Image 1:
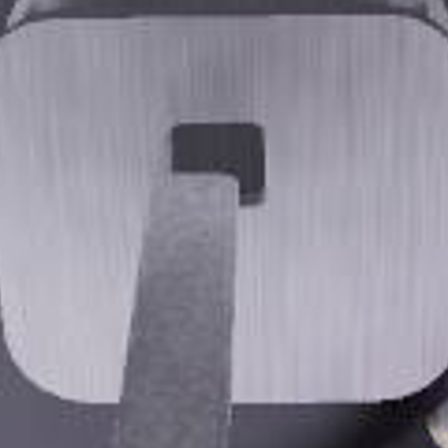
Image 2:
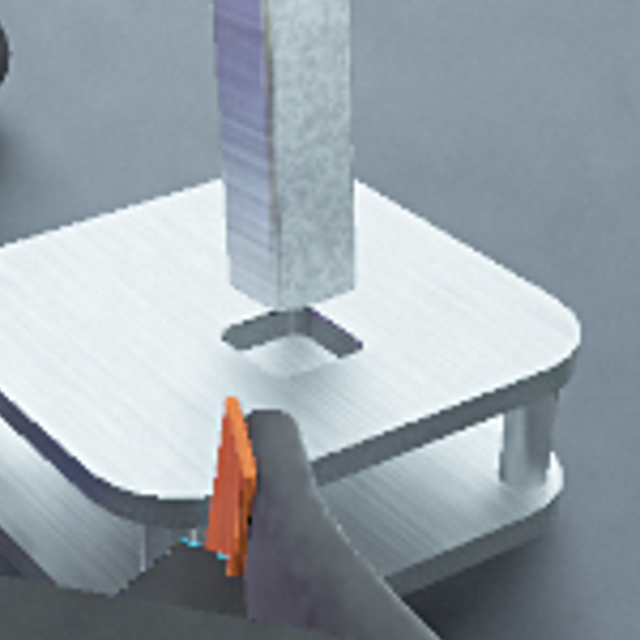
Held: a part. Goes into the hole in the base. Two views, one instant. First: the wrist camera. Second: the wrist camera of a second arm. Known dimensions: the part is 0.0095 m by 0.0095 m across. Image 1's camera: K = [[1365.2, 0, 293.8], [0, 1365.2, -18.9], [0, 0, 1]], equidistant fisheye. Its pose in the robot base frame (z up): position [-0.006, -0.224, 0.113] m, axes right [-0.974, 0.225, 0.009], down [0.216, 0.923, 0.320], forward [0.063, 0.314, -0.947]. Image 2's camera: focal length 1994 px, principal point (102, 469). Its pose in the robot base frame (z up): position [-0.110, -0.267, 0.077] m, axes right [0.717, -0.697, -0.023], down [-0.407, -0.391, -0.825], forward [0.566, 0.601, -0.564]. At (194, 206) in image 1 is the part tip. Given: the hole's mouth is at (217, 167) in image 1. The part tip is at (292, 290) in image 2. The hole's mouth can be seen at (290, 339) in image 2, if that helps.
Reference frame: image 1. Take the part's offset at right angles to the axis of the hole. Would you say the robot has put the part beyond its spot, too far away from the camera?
Yes
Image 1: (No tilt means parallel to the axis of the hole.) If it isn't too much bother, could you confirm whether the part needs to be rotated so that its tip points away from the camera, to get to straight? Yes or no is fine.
Yes
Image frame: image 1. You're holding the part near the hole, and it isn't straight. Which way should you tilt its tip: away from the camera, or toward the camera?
away
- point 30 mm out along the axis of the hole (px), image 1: (204, 315)
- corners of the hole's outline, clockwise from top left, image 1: (168, 125), (263, 124), (265, 208), (173, 208)
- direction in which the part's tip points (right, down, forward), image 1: [-0.01, -0.43, 0.90]
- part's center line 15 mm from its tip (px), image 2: (286, 141)
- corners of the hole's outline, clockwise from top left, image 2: (215, 332), (301, 302), (366, 346), (278, 378)
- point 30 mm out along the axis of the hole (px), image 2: (300, 42)
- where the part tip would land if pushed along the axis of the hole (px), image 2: (291, 318)
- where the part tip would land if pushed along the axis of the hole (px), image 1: (196, 193)
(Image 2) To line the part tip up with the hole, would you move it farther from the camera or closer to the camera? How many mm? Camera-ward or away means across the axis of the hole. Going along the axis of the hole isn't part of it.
4.1 mm closer
